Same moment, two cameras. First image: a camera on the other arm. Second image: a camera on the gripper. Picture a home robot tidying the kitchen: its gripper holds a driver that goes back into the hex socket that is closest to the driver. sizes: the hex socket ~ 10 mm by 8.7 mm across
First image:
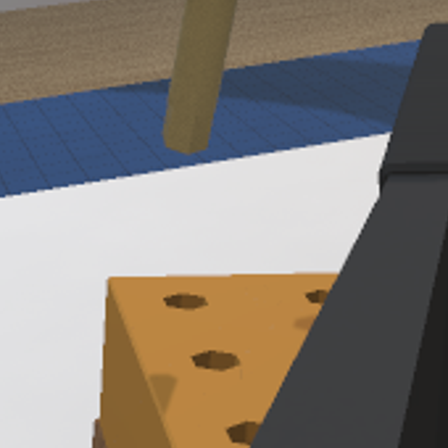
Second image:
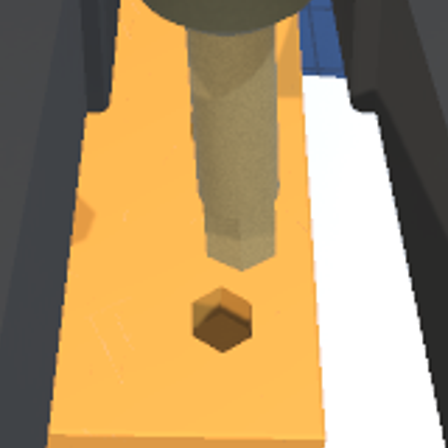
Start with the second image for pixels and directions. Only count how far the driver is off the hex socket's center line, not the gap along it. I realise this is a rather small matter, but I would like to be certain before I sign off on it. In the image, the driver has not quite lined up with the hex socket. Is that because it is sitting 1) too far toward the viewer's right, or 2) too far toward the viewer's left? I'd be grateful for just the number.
1
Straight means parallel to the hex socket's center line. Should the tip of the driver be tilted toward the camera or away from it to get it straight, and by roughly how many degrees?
Away from the camera, 18°
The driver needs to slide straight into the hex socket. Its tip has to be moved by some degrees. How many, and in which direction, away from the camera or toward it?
18 degrees, away from the camera.
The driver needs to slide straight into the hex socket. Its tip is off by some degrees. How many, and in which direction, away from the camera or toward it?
18 degrees, toward the camera.
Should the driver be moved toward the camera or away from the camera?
away from the camera
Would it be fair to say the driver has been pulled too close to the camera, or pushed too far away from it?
pulled
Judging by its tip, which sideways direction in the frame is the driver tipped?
Right
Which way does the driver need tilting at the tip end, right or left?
Left
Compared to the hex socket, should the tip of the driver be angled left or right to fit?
Left.
